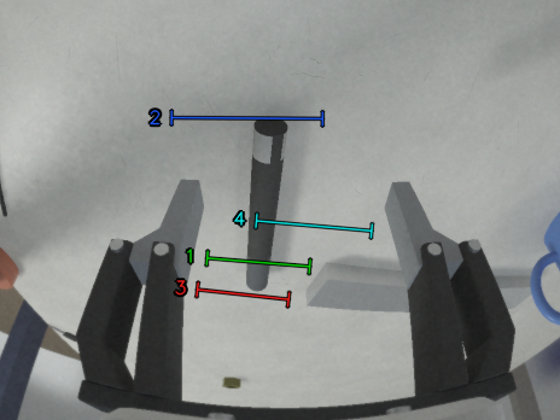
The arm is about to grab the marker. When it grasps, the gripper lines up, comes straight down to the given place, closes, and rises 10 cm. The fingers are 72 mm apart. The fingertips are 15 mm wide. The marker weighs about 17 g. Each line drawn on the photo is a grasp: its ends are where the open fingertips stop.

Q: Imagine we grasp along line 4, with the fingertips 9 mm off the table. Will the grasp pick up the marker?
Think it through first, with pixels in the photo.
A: Open fingertips: (256, 220) and (371, 230)
Way in: a finger hits the marker at (257, 221).
Answer: No.
